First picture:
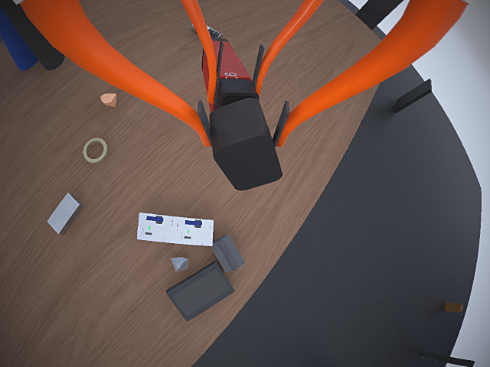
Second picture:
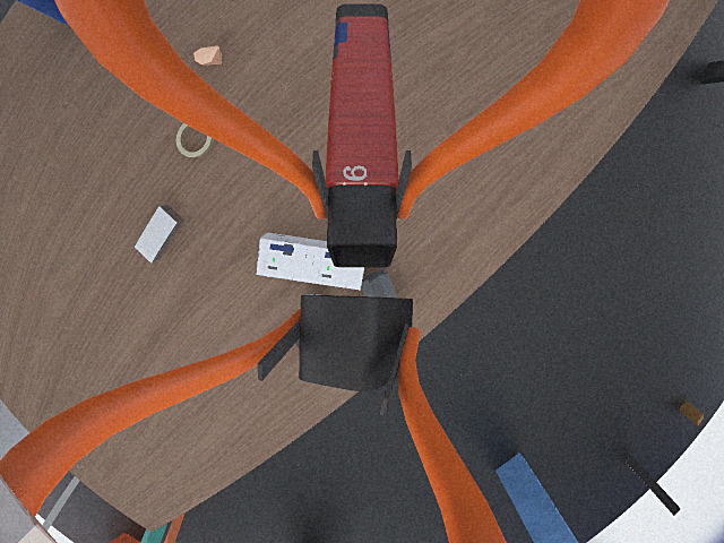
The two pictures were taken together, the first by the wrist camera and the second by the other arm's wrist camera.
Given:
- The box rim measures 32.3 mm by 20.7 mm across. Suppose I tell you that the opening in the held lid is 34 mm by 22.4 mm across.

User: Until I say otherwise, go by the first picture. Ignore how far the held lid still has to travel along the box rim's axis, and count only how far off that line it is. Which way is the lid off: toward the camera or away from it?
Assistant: Toward the camera, 2.0 mm.

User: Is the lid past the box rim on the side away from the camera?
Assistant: No

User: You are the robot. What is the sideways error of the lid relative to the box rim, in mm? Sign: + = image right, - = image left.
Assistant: +0.7 mm

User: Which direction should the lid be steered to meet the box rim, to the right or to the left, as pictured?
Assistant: It should be steered to the left.

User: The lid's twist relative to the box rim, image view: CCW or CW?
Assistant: CCW

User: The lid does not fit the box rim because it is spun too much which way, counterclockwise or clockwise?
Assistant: counterclockwise

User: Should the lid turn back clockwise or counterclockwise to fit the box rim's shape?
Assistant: clockwise

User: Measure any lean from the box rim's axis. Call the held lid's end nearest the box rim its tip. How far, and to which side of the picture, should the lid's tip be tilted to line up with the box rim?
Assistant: 4° to the left

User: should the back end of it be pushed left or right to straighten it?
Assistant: right

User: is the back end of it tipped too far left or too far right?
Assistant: left

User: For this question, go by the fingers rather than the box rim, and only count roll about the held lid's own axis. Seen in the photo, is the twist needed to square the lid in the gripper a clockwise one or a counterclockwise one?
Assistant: It's a clockwise twist.

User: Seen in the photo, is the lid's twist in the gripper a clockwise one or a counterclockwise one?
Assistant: It's a counterclockwise twist.

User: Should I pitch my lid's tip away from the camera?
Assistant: Yes.
